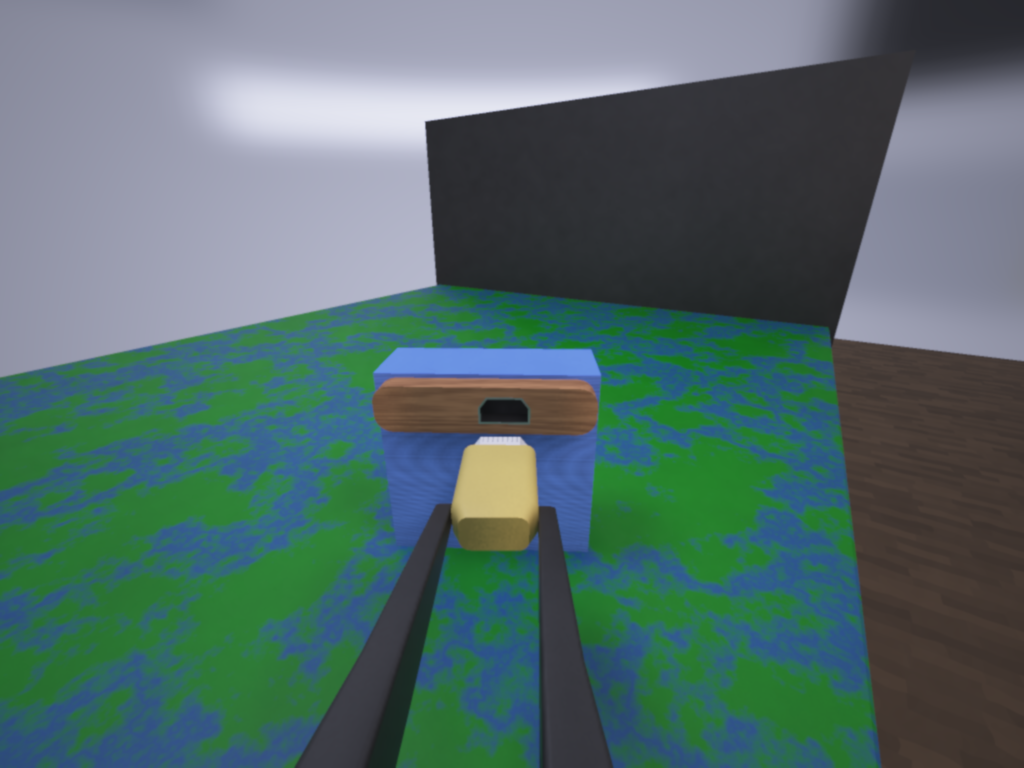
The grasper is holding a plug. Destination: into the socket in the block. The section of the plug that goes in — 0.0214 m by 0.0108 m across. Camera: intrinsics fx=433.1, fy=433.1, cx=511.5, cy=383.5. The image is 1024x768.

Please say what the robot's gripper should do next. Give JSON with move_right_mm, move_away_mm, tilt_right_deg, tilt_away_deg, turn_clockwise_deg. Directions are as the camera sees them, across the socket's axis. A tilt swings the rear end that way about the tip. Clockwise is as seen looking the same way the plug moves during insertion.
{"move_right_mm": -0.9, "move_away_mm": 0.5, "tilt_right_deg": -2, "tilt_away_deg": -1, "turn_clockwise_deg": 0}
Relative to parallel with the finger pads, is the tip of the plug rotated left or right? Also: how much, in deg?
Left, 2°
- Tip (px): (500, 448)
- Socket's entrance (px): (504, 411)
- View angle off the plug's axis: 32°
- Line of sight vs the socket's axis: 26°
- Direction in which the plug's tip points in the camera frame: [0.02, -0.40, 0.92]
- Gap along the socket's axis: 34 mm
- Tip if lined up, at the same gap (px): (498, 449)
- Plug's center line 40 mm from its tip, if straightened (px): (490, 517)
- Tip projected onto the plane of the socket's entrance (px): (506, 410)
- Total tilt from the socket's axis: 2°
